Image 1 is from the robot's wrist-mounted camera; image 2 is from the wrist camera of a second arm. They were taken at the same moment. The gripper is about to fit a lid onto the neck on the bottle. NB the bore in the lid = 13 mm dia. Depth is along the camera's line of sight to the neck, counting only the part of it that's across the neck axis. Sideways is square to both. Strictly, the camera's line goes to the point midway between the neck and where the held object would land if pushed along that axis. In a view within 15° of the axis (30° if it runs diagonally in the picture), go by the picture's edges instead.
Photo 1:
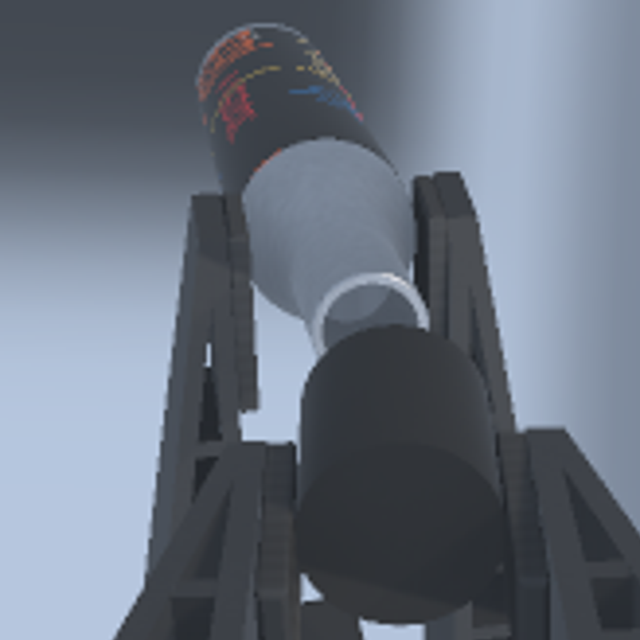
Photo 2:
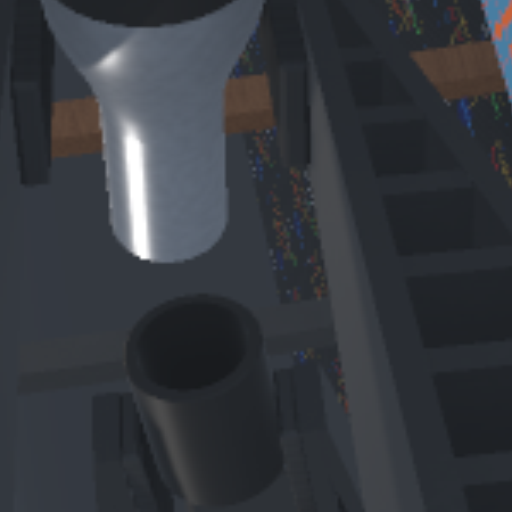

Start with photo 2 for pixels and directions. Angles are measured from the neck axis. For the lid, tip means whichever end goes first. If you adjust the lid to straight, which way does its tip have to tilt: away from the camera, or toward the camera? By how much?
Toward the camera, 5 degrees
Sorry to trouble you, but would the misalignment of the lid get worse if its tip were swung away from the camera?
Yes
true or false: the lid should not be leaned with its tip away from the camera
true
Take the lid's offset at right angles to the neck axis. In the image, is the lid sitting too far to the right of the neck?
Yes
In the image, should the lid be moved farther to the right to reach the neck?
No
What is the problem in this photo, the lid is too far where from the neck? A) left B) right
B
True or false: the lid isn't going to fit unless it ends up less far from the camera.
True
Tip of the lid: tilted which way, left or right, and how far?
8° to the left
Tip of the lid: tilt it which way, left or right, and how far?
8° to the right
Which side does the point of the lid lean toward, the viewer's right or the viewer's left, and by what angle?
The viewer's left, 8°
